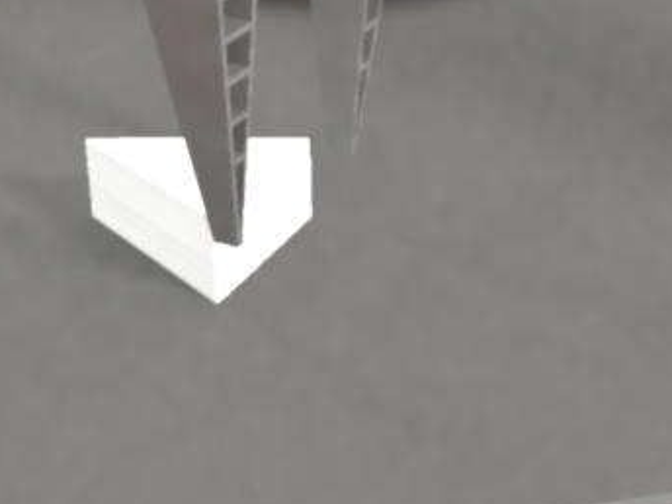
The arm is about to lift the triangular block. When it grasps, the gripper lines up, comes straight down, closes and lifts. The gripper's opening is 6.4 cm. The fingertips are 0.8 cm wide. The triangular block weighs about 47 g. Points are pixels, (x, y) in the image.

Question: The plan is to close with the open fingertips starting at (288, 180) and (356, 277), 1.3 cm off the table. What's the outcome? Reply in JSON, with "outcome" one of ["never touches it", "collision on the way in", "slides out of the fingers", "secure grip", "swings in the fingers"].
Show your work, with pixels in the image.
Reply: Way in: a finger hits the triangular block at (272, 139).
Answer: {"outcome": "collision on the way in"}
